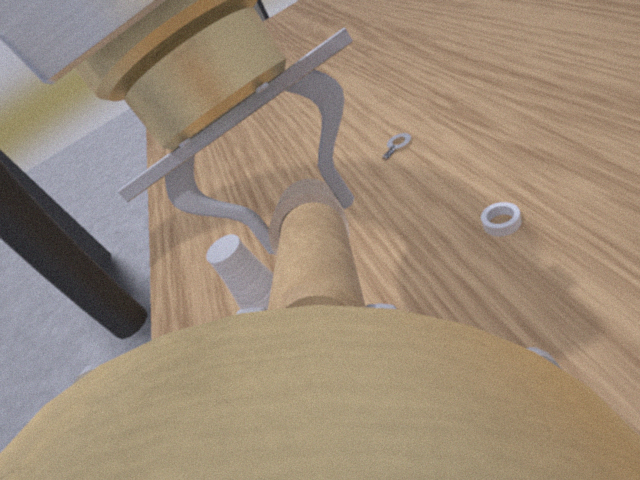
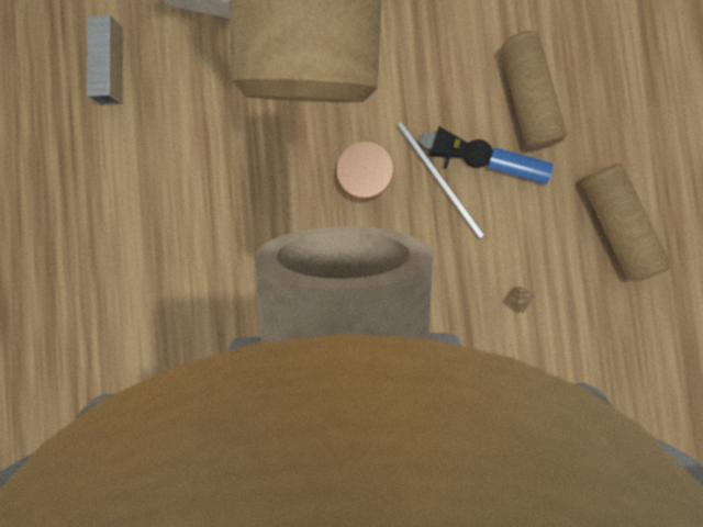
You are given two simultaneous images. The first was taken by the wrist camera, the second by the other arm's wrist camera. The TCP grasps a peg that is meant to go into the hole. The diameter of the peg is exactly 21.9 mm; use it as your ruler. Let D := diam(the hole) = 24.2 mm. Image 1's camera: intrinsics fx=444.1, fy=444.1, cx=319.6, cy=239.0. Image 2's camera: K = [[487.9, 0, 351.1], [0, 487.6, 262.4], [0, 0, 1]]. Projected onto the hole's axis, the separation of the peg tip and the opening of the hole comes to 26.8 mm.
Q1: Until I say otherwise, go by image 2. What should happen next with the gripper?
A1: Swing the peg's rear end 3 degrees left and 5 degrees closer to the camera, pivoting on its leading end. Shift the peg 6 mm right and 5 mm farther from the camera. Then slide it straight in.
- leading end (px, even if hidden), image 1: (313, 232)
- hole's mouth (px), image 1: (309, 233)
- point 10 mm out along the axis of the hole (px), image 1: (308, 240)
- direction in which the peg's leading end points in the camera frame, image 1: [-0.03, -0.35, 0.94]
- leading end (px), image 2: (305, 99)
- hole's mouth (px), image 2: (343, 252)
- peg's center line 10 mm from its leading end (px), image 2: (306, 27)
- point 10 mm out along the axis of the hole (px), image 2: (342, 198)
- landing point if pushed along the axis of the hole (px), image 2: (312, 262)
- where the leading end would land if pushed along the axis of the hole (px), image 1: (313, 216)
